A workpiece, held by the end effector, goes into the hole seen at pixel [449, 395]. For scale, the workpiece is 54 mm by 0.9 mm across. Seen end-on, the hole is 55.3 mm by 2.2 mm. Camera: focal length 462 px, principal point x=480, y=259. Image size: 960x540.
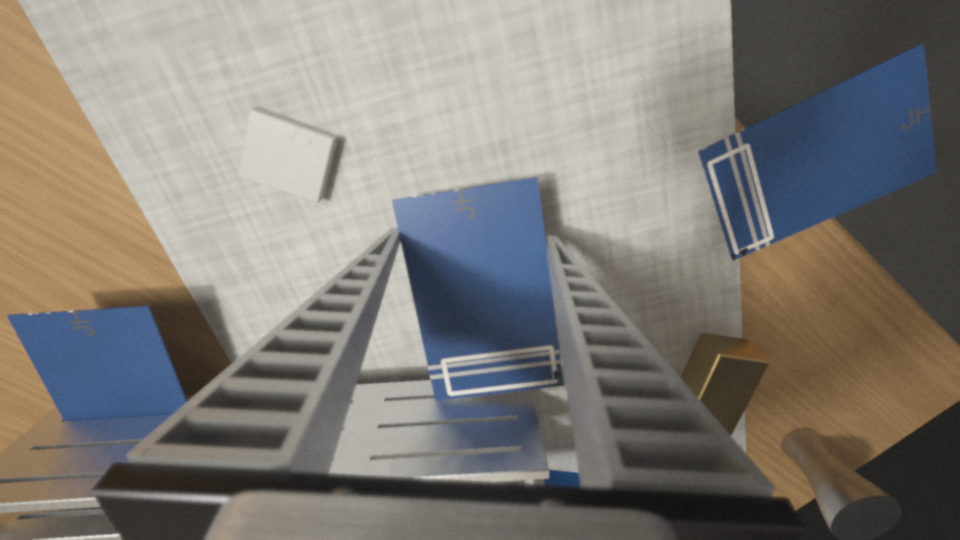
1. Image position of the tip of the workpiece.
x=498, y=393
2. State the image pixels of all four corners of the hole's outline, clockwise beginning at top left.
x=385, y=397, x=513, y=389, x=513, y=393, x=384, y=401
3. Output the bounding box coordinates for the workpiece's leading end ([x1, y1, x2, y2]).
[438, 385, 560, 400]
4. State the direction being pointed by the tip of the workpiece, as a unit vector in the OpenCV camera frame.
[0.16, 0.95, 0.28]
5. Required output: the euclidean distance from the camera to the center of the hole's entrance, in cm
20.6 cm
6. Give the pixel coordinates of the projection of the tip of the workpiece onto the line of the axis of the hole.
x=448, y=389
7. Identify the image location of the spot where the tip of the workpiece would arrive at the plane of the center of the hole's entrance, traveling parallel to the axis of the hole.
x=499, y=398
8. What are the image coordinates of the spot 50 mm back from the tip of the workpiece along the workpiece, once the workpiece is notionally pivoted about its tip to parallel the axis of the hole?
x=493, y=286
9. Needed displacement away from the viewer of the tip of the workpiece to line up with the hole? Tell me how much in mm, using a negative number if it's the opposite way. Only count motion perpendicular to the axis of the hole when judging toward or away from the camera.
5.0
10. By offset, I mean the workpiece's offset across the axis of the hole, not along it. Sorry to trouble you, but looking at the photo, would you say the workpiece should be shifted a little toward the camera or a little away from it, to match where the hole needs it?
away
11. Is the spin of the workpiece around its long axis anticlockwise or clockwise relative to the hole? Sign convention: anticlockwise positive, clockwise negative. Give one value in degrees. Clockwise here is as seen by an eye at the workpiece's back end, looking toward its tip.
-3.1
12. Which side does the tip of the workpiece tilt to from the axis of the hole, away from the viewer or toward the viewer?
Toward
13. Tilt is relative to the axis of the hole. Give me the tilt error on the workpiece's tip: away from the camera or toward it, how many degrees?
Toward the camera, 7.9°
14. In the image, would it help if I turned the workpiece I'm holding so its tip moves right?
No
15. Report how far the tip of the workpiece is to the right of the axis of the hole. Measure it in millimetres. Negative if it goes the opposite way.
20.9
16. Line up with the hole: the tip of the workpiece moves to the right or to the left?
Left
